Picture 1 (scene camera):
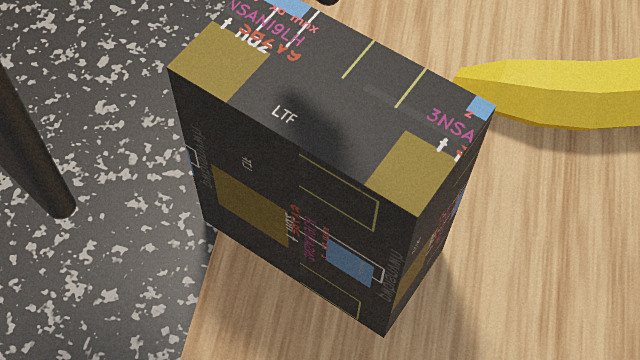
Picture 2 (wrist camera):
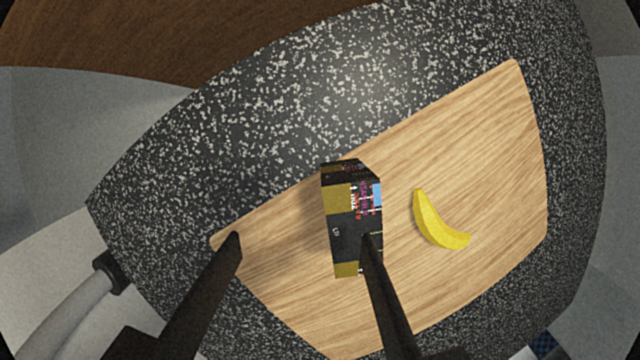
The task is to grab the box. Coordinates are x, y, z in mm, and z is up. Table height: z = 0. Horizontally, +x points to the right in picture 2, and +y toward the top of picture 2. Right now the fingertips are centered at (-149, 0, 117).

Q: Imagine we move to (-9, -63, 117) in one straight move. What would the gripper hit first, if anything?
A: Nothing
